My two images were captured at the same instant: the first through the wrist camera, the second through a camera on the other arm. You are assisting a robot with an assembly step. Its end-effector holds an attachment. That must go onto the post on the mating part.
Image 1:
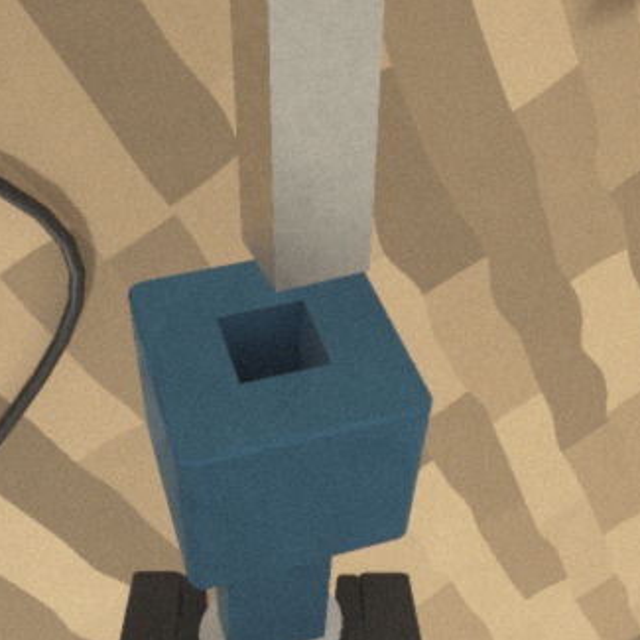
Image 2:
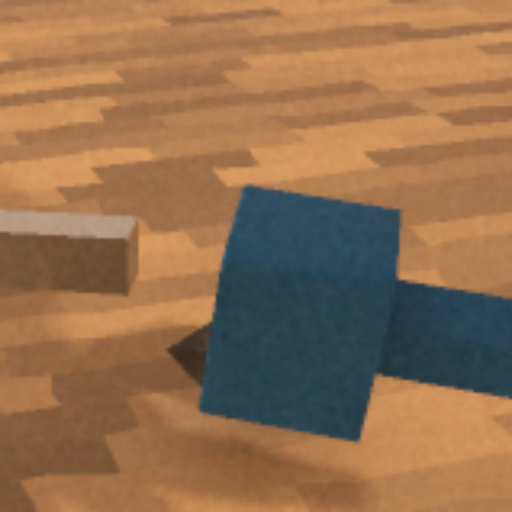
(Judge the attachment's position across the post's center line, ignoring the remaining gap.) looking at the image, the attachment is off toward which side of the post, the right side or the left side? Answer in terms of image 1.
the left side
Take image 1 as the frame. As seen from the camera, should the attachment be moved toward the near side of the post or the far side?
near
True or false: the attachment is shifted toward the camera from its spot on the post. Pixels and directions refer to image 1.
False
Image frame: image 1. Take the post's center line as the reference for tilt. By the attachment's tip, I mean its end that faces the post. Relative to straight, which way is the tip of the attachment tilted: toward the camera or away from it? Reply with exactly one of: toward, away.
toward
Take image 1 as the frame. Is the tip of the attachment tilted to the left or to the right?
The tip is tilted to the right.
